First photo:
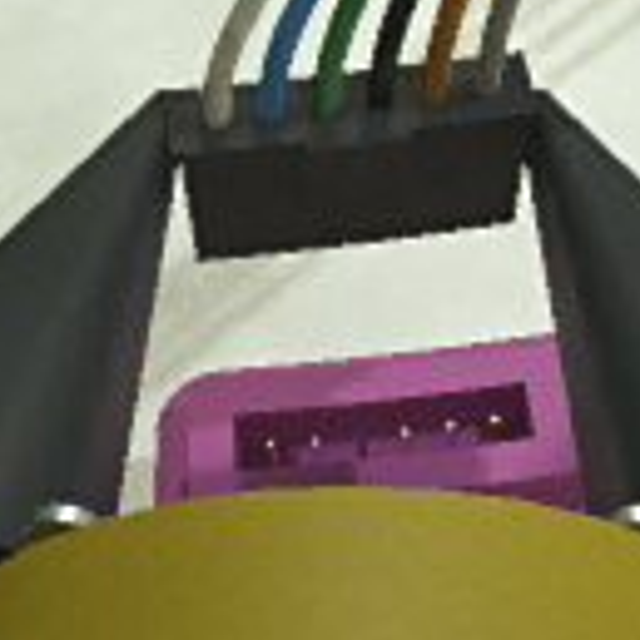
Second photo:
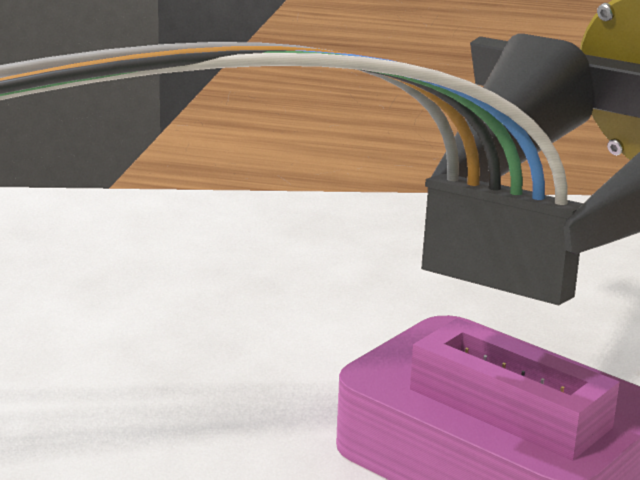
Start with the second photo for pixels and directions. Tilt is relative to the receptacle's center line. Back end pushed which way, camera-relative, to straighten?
Toward the camera.

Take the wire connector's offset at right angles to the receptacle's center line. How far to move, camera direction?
12.5 mm away from the camera.

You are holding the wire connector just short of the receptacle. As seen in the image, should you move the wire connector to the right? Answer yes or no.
Yes

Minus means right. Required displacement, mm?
-6.6 mm

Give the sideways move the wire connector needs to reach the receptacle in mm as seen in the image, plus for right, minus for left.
+6.6 mm
